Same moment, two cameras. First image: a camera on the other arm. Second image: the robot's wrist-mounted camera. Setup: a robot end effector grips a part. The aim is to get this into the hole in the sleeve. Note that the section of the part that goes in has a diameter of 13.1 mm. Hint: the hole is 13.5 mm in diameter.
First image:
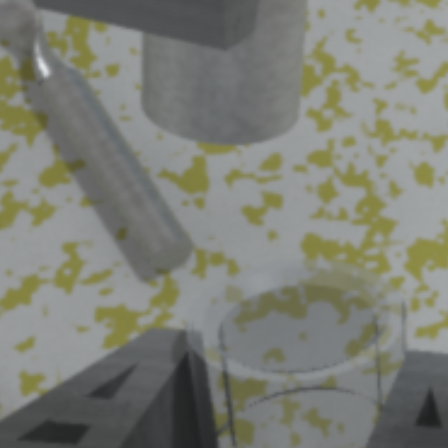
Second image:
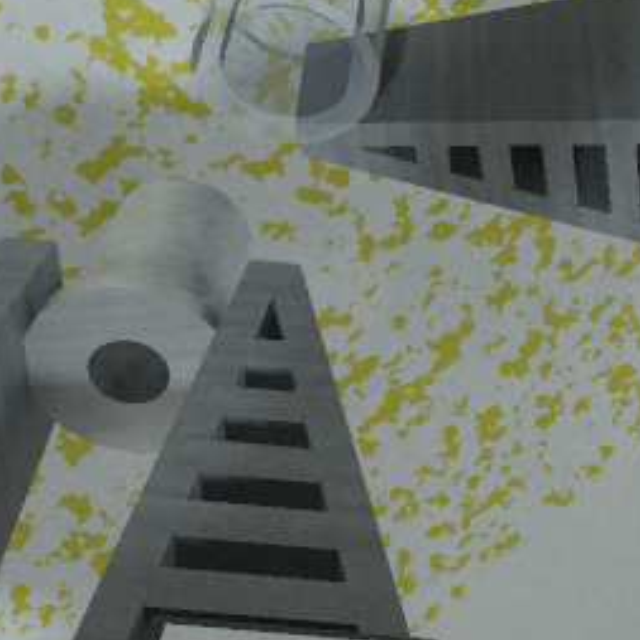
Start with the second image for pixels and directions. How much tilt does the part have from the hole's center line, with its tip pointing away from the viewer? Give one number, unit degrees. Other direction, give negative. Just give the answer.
7.0
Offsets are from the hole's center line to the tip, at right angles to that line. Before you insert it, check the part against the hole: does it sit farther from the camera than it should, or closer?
Farther
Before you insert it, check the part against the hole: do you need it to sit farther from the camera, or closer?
Closer
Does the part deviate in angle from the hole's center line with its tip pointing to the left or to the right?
Right
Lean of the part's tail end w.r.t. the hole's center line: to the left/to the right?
Left
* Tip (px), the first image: [221, 107]
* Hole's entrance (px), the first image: [297, 316]
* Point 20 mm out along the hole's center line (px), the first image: [279, 115]
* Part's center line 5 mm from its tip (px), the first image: [223, 56]
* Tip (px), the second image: [183, 236]
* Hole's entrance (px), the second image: [285, 70]
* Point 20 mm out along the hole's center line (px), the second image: [257, 195]
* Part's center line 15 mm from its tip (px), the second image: [146, 328]
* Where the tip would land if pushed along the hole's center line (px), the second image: [209, 142]
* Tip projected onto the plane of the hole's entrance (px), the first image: [237, 249]
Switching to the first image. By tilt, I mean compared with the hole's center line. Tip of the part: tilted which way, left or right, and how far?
7.4° to the left
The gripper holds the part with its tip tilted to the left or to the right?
The tip is tilted to the left.
